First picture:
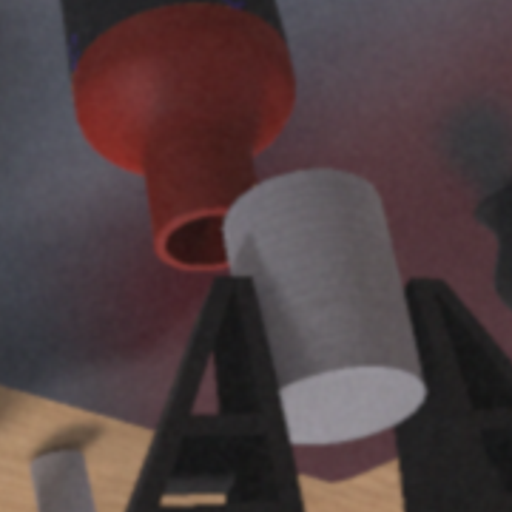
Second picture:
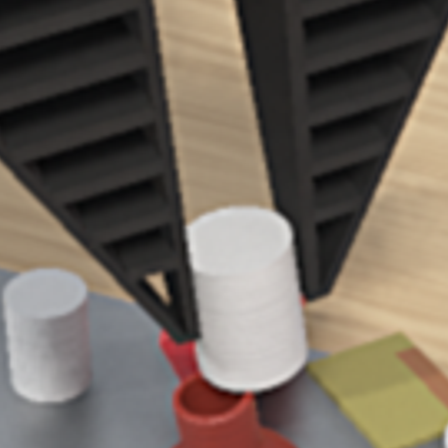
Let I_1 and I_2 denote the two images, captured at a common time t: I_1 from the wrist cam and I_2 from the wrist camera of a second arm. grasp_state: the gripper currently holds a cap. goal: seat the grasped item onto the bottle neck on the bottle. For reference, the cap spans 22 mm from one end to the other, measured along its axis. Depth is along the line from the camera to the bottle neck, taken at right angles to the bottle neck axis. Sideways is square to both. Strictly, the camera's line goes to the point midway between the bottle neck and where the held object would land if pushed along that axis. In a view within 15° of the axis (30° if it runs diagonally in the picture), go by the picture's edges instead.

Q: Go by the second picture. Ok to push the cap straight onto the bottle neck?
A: Not yet. Shift the cap 7.3 mm to the left and 7.3 mm nearer to the camera. Then guide it straight on.
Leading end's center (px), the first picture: [302, 215]
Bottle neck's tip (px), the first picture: [211, 241]
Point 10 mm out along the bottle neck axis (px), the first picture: [224, 322]
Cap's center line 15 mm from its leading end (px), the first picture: [327, 340]
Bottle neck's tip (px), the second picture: [212, 394]
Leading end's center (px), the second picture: [253, 355]
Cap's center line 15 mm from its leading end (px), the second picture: [240, 280]
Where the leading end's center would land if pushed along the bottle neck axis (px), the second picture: [253, 356]
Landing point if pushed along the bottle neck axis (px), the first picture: [301, 214]
